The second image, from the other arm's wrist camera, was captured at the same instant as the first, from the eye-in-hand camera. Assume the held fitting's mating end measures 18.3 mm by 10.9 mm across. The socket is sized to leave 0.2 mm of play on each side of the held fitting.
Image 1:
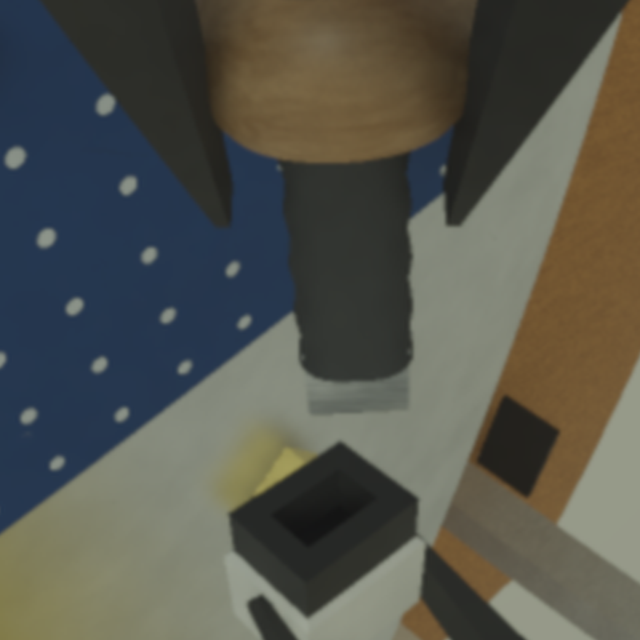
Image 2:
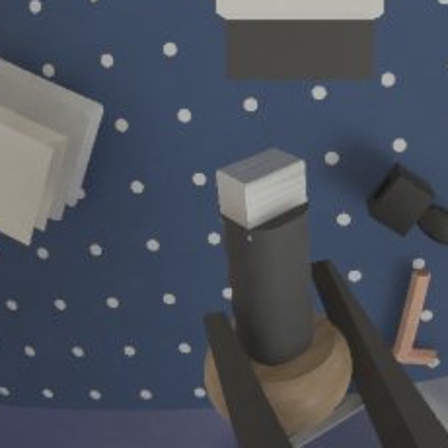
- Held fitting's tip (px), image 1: [358, 393]
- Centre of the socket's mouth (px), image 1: [324, 506]
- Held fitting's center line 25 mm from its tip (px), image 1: [352, 285]
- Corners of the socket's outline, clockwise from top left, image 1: [270, 514], [339, 468], [377, 498], [308, 547]
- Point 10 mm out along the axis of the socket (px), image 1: [323, 473]
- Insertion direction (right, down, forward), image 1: [0.01, 0.86, 0.51]
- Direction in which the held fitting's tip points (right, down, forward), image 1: [0.06, 0.86, 0.51]
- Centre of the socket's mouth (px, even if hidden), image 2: [299, 64]
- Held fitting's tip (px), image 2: [260, 165]
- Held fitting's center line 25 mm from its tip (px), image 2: [267, 251]
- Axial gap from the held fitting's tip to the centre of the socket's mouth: 25.1 mm
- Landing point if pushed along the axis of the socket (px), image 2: [258, 64]
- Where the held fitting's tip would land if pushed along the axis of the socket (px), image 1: [357, 482]

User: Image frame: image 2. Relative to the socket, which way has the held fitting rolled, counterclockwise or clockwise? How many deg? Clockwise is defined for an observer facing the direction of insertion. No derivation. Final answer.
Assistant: 42.9° clockwise

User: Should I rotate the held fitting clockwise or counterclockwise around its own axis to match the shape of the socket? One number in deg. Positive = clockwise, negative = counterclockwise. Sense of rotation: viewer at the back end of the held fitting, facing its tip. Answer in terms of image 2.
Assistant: -42.9

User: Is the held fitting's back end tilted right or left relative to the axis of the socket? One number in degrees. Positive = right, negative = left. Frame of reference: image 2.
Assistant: 2.7

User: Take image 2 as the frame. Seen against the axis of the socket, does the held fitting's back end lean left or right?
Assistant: Right
